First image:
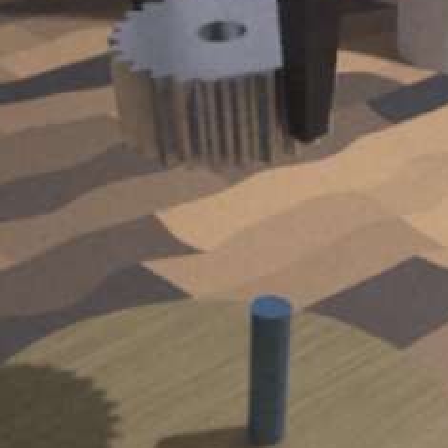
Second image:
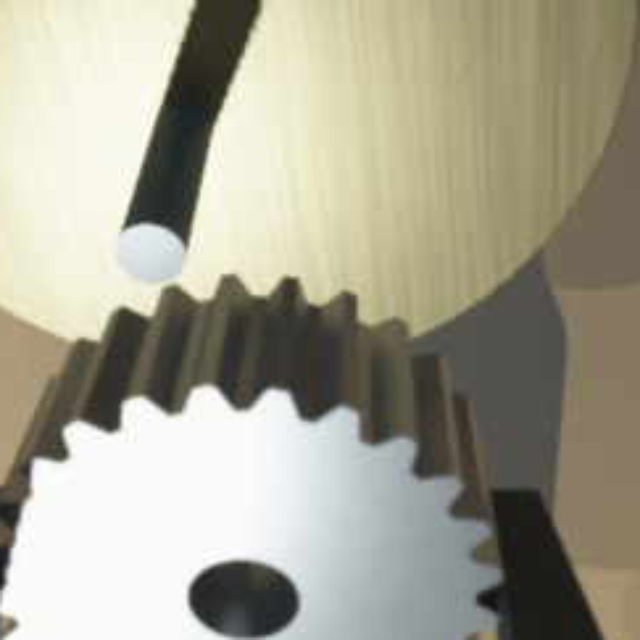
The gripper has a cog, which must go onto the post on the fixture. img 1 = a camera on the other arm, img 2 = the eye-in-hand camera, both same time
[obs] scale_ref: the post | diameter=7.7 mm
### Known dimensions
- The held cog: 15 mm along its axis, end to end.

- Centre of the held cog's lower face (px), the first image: (228, 116)
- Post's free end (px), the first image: (271, 307)
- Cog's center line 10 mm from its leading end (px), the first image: (223, 61)
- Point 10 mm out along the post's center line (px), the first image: (273, 259)
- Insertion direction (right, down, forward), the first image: [-0.04, 0.78, 0.62]
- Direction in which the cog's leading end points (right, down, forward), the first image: [0.05, 0.74, 0.68]
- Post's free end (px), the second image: (150, 255)
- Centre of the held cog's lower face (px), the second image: (259, 467)
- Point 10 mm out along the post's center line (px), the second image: (135, 311)
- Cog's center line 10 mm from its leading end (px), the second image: (249, 550)
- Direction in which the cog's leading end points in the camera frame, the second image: [0.01, -0.53, 0.85]
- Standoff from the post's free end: 0.0315 m
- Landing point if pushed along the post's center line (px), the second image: (279, 257)
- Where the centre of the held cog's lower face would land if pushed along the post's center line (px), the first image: (226, 274)
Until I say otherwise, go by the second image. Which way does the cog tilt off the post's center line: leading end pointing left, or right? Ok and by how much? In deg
2° right
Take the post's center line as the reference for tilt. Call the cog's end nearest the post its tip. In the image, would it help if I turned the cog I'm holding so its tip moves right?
No
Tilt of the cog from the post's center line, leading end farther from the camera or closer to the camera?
Farther
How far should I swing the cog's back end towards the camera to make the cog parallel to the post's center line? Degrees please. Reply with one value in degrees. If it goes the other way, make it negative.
-6
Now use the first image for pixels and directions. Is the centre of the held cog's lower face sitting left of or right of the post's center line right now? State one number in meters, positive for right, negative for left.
-0.0085
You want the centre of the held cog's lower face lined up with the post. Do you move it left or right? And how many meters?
0.0085 m right
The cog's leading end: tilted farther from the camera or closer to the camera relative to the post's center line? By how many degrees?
4° farther
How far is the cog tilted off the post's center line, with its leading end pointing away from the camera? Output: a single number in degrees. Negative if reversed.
4
